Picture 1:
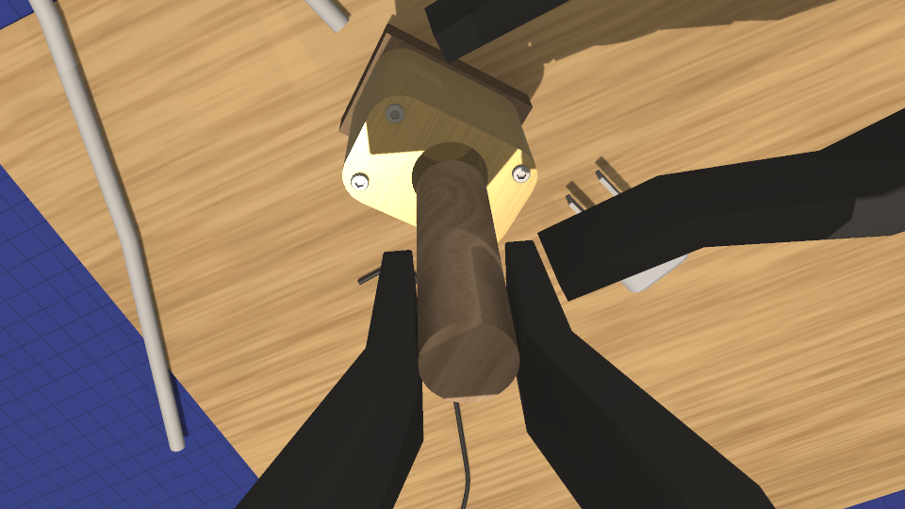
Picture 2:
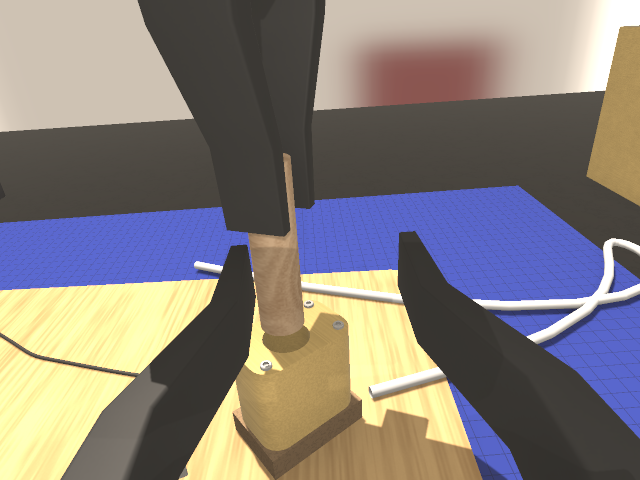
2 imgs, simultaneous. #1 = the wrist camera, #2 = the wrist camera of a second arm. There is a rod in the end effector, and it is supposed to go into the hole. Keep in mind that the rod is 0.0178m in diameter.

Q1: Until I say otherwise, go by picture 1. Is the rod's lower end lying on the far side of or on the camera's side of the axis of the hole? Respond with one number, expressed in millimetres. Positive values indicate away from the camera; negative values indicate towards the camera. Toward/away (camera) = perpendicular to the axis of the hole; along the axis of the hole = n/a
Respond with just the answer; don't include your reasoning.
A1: 0.8
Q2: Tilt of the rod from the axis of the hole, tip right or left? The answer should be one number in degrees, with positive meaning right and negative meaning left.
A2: 0.3
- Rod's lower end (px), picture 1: (451, 193)
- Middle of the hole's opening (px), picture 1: (449, 177)
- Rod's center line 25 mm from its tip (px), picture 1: (456, 241)
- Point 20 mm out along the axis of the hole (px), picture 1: (453, 213)
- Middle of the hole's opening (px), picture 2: (286, 336)
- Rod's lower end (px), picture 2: (282, 322)
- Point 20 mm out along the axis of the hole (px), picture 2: (281, 296)
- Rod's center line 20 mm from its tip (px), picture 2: (277, 280)
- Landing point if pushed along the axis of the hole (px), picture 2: (284, 336)
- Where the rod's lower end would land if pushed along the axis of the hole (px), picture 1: (450, 180)
